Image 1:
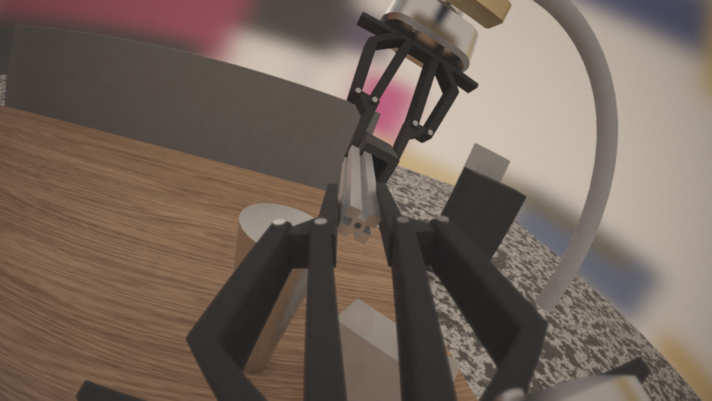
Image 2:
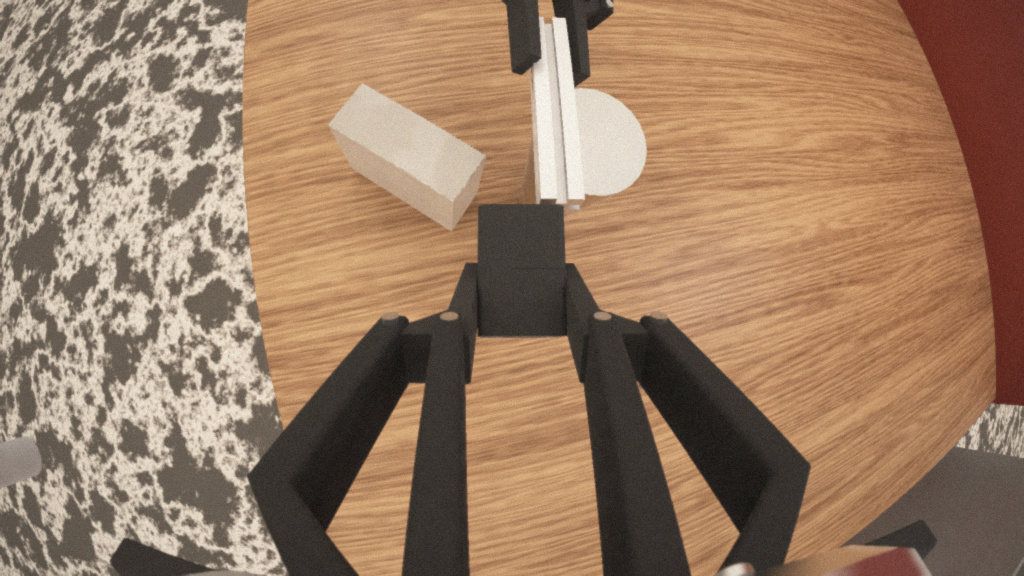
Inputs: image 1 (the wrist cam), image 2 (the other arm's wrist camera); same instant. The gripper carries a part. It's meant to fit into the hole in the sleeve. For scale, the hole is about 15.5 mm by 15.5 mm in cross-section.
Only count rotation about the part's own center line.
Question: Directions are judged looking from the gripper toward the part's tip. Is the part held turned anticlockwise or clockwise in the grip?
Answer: Clockwise
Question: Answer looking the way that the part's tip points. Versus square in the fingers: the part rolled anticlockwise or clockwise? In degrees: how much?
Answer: Clockwise, 27 degrees
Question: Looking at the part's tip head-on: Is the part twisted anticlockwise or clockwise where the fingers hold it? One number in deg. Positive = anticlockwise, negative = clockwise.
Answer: 27
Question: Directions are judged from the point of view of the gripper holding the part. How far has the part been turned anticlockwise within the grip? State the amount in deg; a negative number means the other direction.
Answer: -27
